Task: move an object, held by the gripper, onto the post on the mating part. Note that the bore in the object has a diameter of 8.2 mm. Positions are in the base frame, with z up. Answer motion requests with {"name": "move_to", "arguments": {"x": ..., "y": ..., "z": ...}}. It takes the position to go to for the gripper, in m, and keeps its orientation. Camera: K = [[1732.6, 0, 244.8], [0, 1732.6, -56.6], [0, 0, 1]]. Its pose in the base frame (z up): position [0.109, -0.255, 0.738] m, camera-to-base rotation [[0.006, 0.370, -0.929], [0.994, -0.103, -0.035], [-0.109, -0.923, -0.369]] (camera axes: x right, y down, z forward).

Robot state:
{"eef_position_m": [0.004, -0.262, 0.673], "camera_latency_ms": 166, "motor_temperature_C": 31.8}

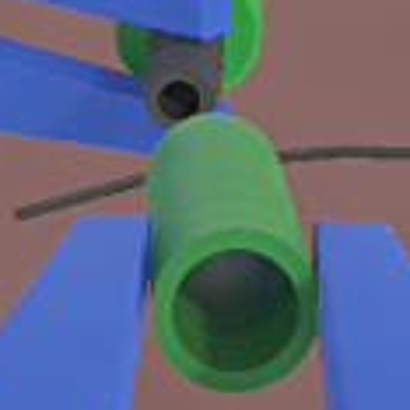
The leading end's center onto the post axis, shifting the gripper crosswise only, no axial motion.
{"name": "move_to", "arguments": {"x": 0.004, "y": -0.265, "z": 0.673}}
